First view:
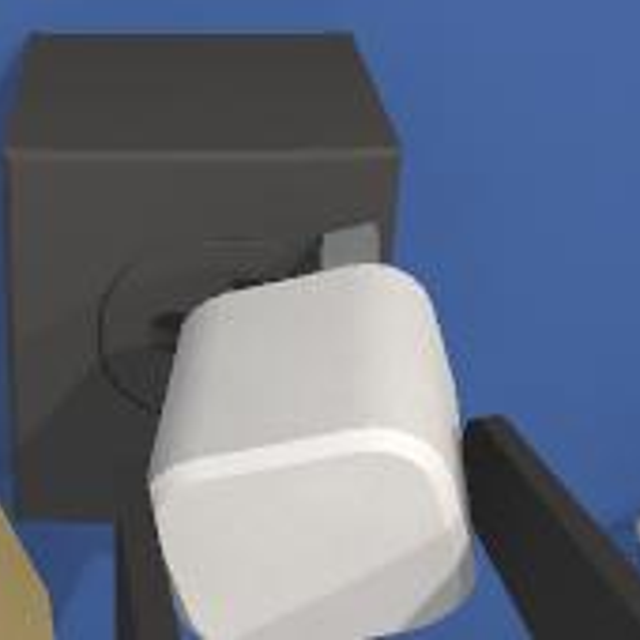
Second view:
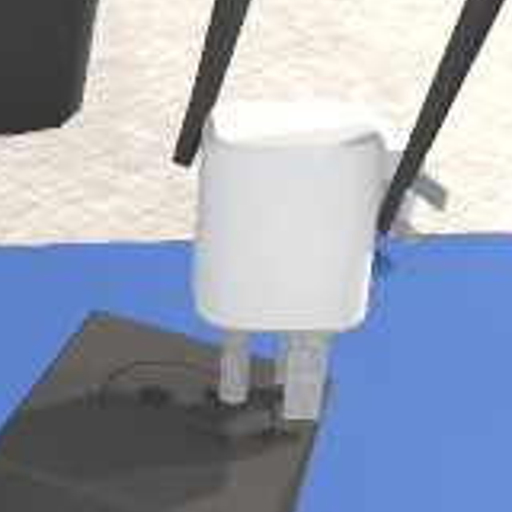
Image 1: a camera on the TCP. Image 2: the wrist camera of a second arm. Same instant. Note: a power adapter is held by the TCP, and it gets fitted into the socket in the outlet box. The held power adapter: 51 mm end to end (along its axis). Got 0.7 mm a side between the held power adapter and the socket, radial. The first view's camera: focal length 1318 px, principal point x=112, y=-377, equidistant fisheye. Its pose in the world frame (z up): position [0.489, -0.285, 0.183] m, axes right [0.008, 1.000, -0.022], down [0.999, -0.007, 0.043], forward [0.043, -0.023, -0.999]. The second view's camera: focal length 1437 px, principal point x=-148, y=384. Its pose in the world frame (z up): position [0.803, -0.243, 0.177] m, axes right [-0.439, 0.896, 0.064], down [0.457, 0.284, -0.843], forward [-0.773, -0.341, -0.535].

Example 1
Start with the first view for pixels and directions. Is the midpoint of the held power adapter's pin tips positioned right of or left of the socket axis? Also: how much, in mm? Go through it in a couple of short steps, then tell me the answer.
Leading end at x=322, y=285, socket at x=219, y=333
Gap along the axis ≈ 1.1 mm
Pushed straight in, it lands at x=321, y=280
Its miss has a component of 108.7 px right
Scale that way ≈ 8.2 px/mm
Offset = 108.7 / 8.2 = 13.3 mm
So: Right, 13.3 mm
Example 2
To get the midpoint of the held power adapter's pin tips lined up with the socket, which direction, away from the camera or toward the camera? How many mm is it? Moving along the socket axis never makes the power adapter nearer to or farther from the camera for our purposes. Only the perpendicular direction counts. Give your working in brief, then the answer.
The first view: leading end at x=322, y=285, socket at x=219, y=333
The second view: leading end at x=266, y=400, socket at x=187, y=405
Let g be the gap along the axis, d the offset away from the first view's camera, and s the offset to the right in the first view
s ≈ 13.3 mm
In the first view it looks -4.6 mm out along the axis: 0.55 g + 0.83 d - 0.06 s = -4.6
In the second view it looks 3.9 mm out along the axis: 0.86 g - 0.52 d + 0.01 s = 3.9
Solving: g = 1.1 mm, d = -5.3 mm
So: Away, 5.3 mm
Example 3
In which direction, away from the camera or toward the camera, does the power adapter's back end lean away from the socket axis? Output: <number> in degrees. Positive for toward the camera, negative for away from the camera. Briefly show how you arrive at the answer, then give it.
If it were straight, the power adapter would be seen about 32° from end-on
It's seen about 30° from end-on
Its back end leans 32 - 30 = 2° toward the camera, so its leading end points away from the camera
So: 2
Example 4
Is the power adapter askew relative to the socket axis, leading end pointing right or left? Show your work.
Leading end at x=322, y=285
50 mm back along its center line: x=309, y=552
If it were straight, that would be at x=387, y=556
The difference has a component of 76.5 px left
At about 11.42 px/mm, that's 76.5 / 11.42 = 6.7 mm
Its back end leans asin(6.7 / 50) = 8° that way, so its leading end points right
So: Right
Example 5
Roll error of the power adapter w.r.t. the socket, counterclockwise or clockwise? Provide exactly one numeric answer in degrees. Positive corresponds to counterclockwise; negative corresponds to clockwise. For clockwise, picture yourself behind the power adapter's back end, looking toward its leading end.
18
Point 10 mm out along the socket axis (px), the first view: x=224, y=378
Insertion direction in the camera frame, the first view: [0.02, -0.04, 1.00]
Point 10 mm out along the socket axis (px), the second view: x=198, y=357
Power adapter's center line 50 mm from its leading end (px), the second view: x=291, y=128
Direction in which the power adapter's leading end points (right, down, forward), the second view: [0.05, 0.88, 0.47]
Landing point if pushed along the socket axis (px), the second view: x=265, y=405
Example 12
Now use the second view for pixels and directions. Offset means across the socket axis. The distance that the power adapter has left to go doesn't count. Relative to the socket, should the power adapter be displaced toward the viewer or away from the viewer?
Toward the viewer
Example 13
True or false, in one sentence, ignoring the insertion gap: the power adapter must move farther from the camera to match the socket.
False, it must not move farther from the camera.
